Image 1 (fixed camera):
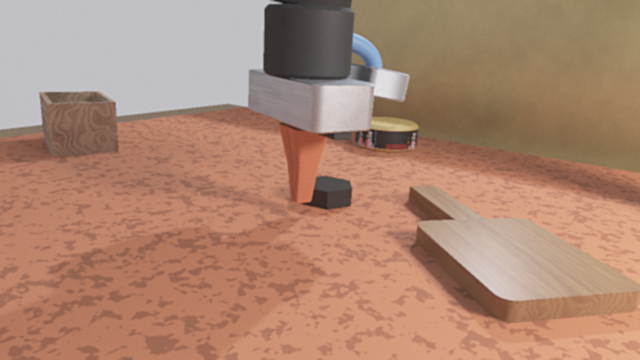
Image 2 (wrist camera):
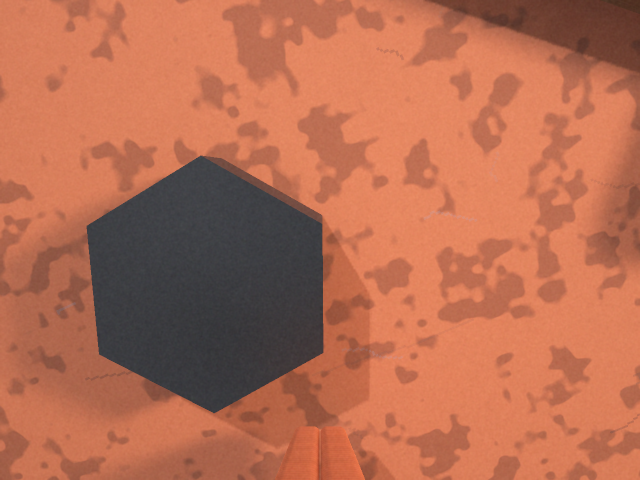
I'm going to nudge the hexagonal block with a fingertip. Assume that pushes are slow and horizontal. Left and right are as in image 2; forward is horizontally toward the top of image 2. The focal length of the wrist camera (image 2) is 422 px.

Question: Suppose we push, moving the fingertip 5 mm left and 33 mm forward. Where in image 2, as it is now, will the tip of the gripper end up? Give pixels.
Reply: [296, 311]

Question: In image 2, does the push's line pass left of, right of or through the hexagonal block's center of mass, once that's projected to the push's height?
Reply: Right of it

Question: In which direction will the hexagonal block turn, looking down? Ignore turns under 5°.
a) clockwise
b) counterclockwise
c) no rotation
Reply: b

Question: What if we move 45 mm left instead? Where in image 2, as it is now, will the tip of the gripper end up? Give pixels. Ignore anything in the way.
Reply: [115, 453]
